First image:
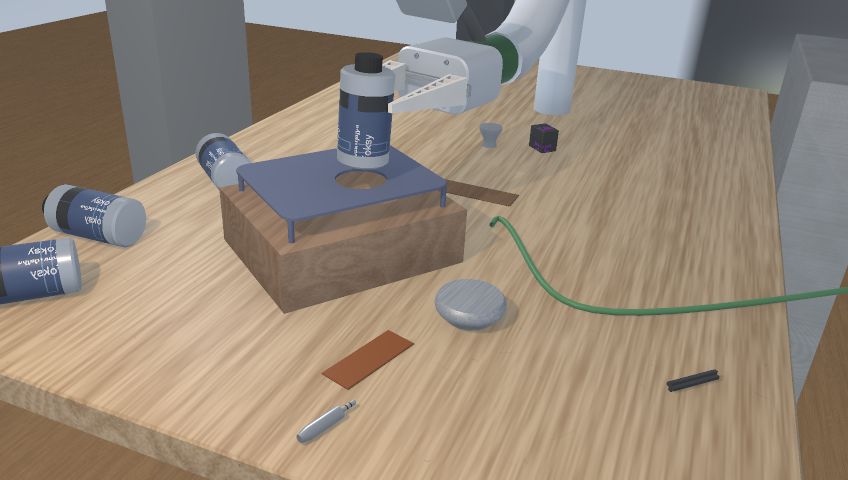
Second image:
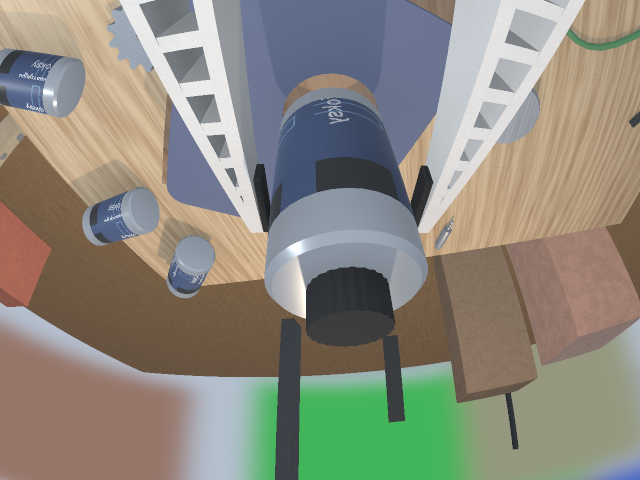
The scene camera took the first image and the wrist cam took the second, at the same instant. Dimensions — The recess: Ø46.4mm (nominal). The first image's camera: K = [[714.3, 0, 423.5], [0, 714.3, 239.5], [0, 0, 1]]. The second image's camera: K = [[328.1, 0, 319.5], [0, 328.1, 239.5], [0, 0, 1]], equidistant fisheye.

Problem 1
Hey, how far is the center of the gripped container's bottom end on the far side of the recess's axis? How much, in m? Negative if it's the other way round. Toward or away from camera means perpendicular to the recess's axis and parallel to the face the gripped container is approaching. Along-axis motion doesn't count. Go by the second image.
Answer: -0.0019
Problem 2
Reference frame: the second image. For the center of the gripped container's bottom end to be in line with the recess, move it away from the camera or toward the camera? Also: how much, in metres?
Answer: 0.0019 m away
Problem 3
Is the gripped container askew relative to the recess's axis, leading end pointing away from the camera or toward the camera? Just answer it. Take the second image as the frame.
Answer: away
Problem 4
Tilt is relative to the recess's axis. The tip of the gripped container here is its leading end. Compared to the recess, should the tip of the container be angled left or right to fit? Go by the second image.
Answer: Right.
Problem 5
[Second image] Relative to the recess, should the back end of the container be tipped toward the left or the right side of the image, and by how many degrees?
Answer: Toward the left side, 1.9 degrees
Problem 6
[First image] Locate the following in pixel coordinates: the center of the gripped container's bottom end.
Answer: (362, 160)
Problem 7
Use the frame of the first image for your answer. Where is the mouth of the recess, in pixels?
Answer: (361, 178)
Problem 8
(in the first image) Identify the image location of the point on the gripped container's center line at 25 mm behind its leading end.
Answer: (364, 133)
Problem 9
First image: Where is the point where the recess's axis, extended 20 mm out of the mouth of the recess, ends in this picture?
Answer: (361, 157)
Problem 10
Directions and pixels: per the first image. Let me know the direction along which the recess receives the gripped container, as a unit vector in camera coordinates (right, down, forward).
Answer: [-0.04, 0.88, 0.47]
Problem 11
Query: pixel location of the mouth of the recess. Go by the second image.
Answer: (330, 116)
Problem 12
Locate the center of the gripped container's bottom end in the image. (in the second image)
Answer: (331, 131)
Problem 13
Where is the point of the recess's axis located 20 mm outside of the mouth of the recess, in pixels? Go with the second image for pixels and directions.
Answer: (331, 140)
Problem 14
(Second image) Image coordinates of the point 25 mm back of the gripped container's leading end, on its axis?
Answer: (335, 165)
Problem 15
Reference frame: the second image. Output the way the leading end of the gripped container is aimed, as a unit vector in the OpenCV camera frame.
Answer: [-0.03, -0.77, 0.64]
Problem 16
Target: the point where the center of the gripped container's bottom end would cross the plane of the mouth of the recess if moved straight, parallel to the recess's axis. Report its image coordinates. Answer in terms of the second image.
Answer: (330, 113)
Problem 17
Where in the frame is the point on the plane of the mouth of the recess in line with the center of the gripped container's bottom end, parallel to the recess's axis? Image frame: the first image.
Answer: (362, 177)
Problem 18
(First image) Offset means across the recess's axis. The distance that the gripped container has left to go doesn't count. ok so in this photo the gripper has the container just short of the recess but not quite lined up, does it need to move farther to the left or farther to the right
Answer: farther to the left
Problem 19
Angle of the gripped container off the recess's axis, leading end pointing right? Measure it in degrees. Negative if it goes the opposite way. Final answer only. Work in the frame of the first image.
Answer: -3.2
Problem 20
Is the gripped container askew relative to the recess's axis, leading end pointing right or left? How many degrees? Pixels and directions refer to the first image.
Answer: 3.2° left
